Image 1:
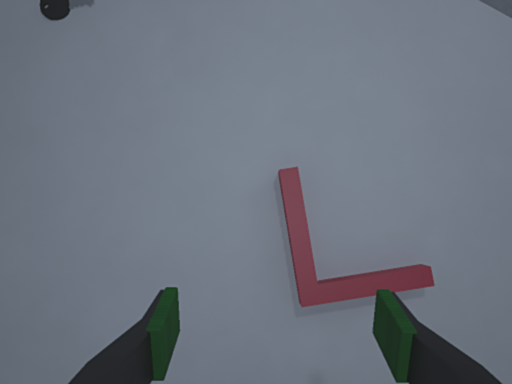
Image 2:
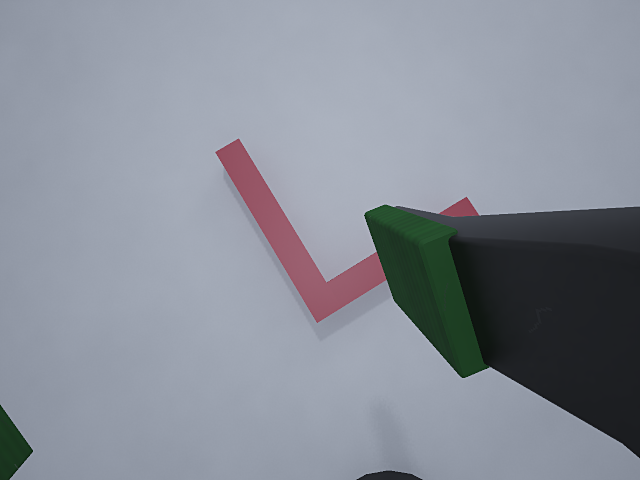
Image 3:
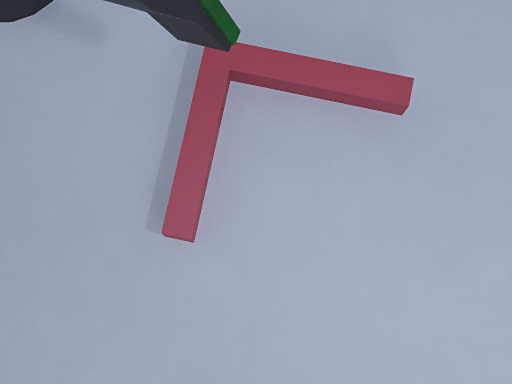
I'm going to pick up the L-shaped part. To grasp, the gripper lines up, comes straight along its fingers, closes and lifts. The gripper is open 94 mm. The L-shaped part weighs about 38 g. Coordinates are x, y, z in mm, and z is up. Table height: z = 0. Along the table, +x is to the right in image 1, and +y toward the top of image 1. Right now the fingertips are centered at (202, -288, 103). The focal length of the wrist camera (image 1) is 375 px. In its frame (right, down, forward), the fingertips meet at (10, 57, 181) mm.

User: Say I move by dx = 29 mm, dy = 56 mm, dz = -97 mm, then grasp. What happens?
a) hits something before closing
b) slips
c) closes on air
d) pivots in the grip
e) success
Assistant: e

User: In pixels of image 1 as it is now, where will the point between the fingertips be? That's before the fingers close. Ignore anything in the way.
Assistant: (307, 205)

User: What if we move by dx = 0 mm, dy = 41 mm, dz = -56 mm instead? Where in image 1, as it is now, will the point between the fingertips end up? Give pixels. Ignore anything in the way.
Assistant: (271, 224)

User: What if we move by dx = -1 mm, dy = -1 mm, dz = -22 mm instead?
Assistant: (273, 302)

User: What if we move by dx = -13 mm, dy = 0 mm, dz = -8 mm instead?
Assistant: (251, 306)
